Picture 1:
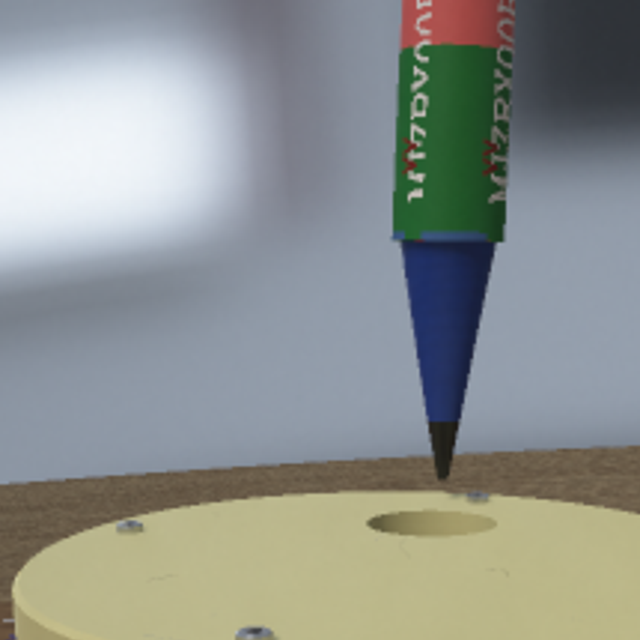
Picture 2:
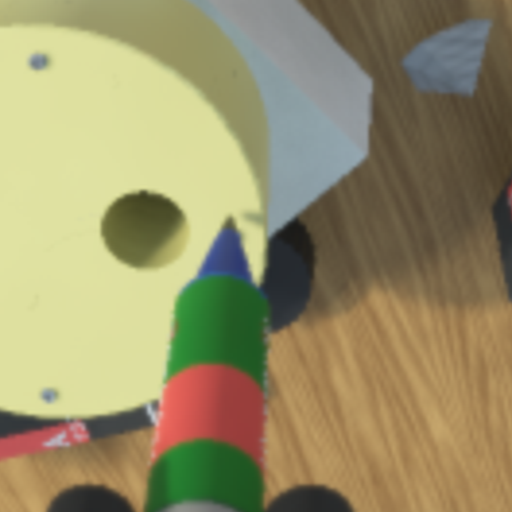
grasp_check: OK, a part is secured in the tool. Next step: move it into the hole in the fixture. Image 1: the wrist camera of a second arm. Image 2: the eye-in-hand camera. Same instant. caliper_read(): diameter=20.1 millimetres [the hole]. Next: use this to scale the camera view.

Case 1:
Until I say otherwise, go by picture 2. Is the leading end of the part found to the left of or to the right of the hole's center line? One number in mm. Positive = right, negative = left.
18.2

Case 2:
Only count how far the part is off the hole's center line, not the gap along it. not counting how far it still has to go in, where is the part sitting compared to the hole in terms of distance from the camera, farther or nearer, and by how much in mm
nearer, 8.0 mm

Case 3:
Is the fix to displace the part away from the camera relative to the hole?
Yes
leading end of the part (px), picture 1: (442, 478)
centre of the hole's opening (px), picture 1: (431, 522)
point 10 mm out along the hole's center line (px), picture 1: (432, 457)
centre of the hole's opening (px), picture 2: (145, 231)
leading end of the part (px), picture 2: (230, 219)
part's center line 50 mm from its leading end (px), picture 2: (218, 343)
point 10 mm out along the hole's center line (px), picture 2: (140, 252)
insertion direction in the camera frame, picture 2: [0.02, -0.59, 0.80]
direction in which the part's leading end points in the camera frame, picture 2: [0.02, -0.59, 0.80]
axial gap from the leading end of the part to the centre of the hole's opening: 3.5 mm
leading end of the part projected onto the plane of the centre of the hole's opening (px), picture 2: (230, 212)
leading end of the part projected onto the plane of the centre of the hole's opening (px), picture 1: (442, 499)
